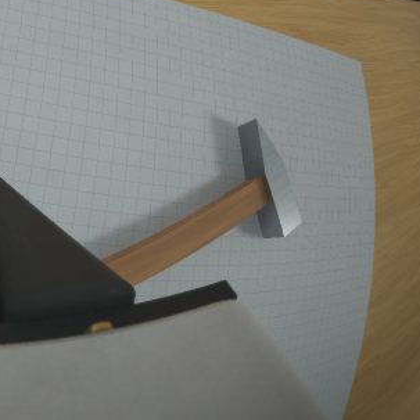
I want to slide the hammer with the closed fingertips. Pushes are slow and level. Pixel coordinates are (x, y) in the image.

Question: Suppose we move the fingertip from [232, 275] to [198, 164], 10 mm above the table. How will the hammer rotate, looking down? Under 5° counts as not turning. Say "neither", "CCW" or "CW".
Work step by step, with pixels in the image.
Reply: In the image, it goes mostly up.
The center of mass is at [260, 194].
The push's line passes left of the center of mass.
Pushing up, left of the center of mass, turns it clockwise.
Answer: CW
